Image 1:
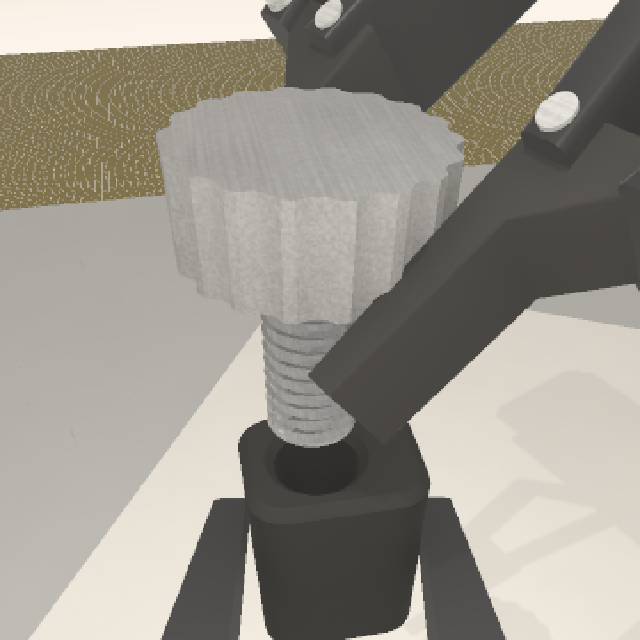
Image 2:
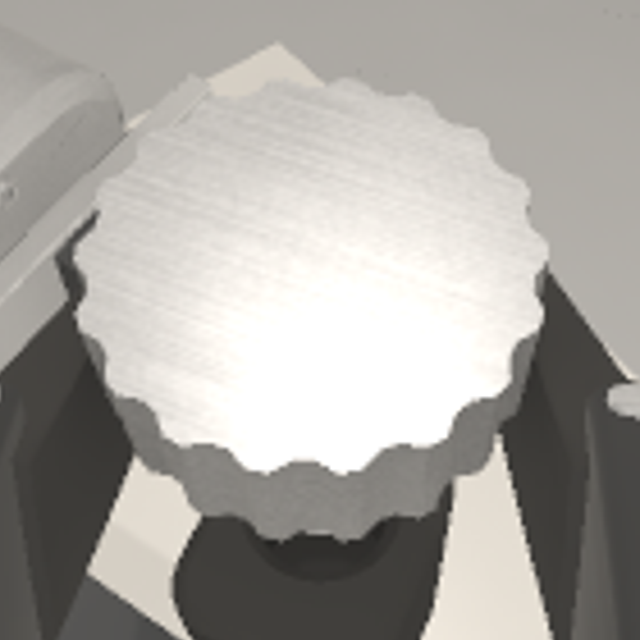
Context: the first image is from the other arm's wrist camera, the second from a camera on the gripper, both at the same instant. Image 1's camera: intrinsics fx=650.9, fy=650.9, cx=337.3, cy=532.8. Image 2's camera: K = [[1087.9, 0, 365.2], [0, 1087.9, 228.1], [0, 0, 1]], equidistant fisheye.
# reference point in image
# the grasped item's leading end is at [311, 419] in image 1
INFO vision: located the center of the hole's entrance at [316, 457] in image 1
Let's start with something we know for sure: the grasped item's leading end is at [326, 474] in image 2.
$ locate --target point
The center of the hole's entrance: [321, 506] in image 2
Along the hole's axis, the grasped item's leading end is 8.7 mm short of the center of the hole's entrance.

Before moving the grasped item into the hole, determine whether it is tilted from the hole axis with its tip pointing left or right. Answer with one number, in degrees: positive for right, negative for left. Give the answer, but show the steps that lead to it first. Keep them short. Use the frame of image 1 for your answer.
Tip at [311, 419]
30 mm back along its center line: [312, 256]
If it were straight, that would be at [305, 258]
The difference has a component of 6.4 px right
At about 7.0 px/mm, that's 6.4 / 7.0 = 0.9 mm
Its back end leans asin(0.9 / 30) = 2° that way, so its tip points left
Answer: -2
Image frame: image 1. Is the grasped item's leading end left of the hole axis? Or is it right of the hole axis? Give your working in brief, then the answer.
Tip at [311, 419], hole at [316, 457]
Gap along the axis ≈ 8.7 mm
Pushed straight in, it lands at [312, 455]
Its miss has a component of 3.8 px left
Scale that way ≈ 5.31 px/mm
Offset = 3.8 / 5.31 = 0.7 mm
Answer: left
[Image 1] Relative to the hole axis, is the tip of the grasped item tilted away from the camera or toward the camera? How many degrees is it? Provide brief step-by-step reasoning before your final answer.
Tip at [311, 419]
30 mm back along its center line: [312, 256]
If it were straight, that would be at [305, 258]
The difference has a component of 2.1 px away from the camera
At about 3.54 px/mm, that's 2.1 / 3.54 = 0.6 mm
Its back end leans asin(0.6 / 30) = 1° that way, so its tip points toward the camera
Answer: toward, 1°
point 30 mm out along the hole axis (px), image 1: [312, 314]
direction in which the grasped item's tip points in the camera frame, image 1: [-0.03, 0.65, 0.76]
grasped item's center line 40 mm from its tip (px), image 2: [311, 288]
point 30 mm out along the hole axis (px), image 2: [310, 386]
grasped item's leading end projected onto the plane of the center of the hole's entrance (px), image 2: [328, 504]
